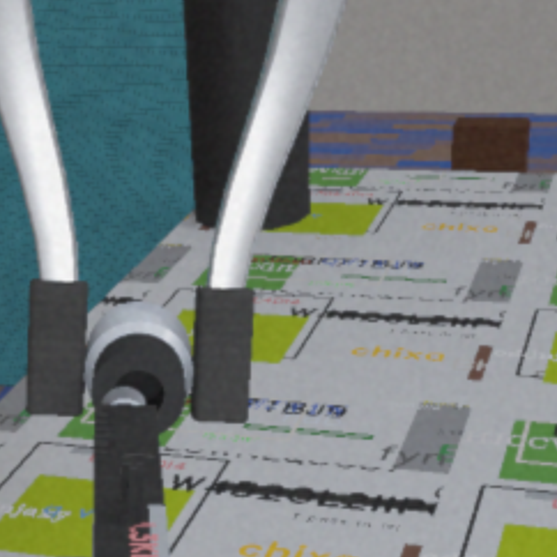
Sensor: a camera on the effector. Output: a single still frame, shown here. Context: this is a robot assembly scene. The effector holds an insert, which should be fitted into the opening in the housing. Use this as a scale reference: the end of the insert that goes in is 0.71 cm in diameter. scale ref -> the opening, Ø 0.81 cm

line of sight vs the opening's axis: 19°
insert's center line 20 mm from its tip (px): (125, 462)
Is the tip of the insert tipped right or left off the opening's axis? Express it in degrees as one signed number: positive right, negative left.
-2
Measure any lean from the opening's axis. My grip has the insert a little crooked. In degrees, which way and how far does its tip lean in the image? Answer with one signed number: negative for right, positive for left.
2°
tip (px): (123, 406)
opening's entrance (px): (138, 394)
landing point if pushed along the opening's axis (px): (123, 400)
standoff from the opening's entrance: 3.2 mm
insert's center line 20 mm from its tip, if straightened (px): (122, 453)
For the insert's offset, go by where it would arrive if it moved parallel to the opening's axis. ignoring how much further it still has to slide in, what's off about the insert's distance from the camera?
it's too far
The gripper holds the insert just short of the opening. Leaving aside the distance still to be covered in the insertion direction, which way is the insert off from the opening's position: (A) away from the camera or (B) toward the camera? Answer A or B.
A
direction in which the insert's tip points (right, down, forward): [-0.03, -0.45, 0.89]
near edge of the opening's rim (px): (139, 370)
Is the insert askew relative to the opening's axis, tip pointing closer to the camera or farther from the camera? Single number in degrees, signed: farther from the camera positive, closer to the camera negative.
-4
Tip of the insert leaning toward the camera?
Yes
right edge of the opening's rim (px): (164, 395)
